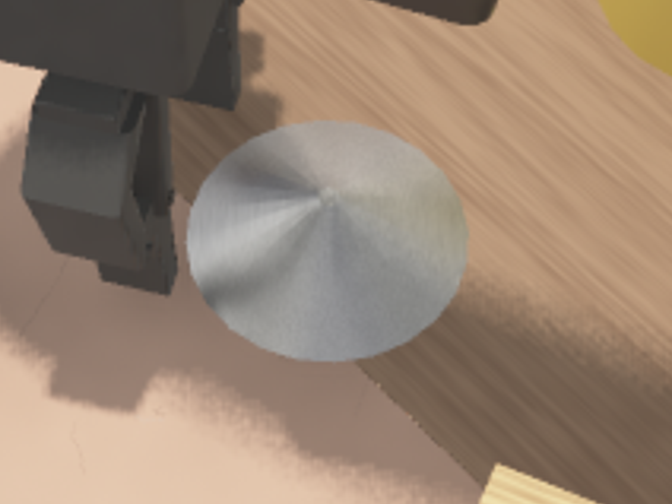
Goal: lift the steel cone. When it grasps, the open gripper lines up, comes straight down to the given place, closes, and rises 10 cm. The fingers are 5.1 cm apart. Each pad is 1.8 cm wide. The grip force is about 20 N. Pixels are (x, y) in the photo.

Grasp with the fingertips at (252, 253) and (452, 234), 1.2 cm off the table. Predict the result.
It slips out of the fingers as they lift.
